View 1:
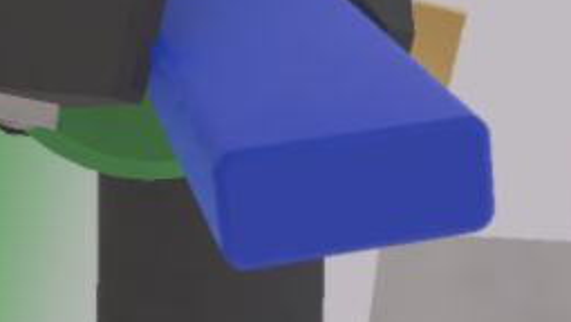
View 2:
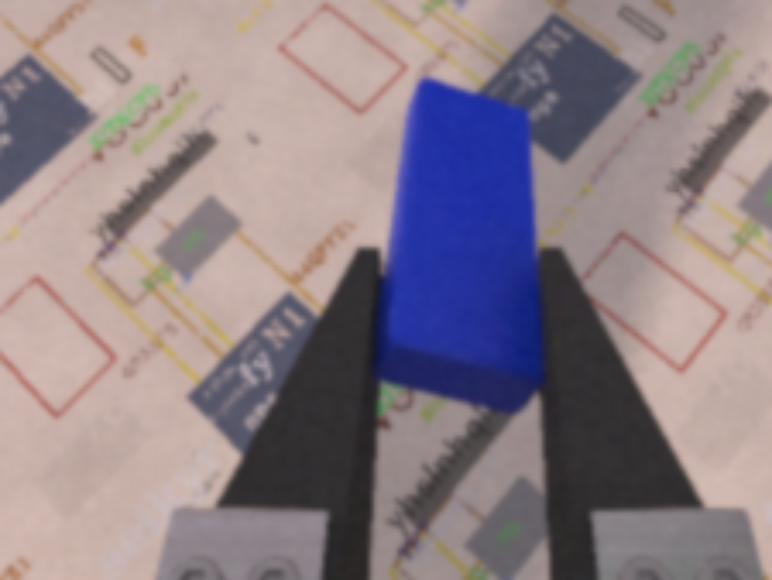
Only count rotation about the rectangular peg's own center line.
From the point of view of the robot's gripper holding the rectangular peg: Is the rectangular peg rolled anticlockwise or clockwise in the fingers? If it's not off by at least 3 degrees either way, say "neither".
Clockwise
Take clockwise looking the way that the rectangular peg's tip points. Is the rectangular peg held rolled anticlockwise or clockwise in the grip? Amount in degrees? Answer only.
Clockwise, 20.7 degrees
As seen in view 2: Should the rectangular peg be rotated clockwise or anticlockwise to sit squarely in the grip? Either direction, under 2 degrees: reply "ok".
Anticlockwise
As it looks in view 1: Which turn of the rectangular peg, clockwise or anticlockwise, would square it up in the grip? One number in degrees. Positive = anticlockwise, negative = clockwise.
-20.7
